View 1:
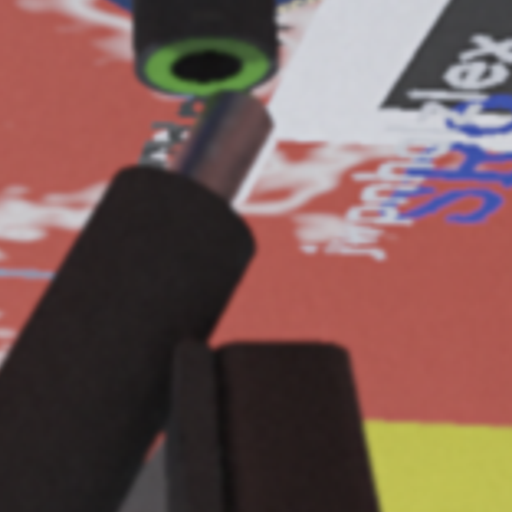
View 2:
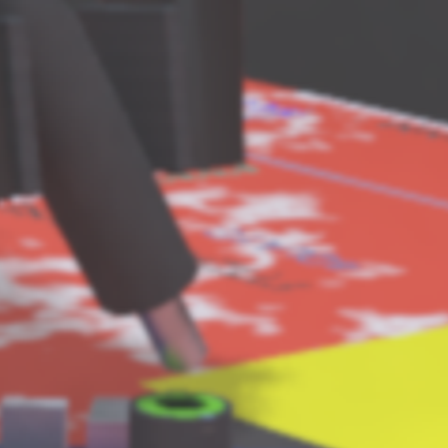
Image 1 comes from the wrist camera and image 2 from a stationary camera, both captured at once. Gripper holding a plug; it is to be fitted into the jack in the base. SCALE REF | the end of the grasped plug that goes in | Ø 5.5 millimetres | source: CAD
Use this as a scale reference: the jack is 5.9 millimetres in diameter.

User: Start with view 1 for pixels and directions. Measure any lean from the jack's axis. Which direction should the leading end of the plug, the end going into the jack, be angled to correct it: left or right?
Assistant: left

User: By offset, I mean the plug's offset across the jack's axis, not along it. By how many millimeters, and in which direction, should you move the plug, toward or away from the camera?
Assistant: 1.2 mm away from the camera

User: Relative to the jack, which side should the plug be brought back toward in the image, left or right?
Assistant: Left

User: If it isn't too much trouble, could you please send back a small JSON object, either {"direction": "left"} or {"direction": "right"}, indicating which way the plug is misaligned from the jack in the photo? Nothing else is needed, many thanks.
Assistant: {"direction": "right"}

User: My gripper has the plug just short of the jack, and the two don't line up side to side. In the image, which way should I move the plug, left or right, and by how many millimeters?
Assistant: Left, 2.8 mm

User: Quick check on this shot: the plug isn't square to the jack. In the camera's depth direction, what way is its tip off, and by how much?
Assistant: Away from the camera, 10°
